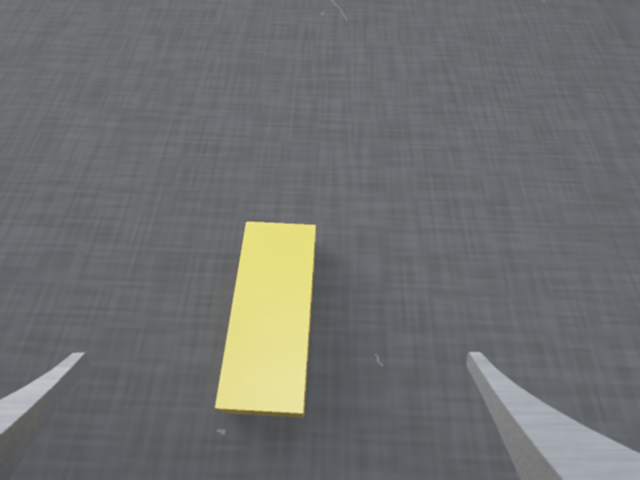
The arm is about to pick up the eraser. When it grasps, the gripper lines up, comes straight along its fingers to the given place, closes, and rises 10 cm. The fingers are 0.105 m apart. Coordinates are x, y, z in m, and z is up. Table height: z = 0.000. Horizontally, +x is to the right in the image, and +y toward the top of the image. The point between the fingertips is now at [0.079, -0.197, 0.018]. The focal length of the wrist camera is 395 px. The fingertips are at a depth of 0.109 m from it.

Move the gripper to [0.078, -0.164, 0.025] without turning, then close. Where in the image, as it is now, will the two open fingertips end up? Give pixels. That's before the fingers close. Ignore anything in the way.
[104, 242] and [451, 242]

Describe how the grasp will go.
The fingers miss it, and close on air.

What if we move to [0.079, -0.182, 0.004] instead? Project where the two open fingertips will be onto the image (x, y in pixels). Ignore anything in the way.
[123, 320] and [443, 319]

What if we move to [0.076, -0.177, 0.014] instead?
[100, 295] and [439, 295]
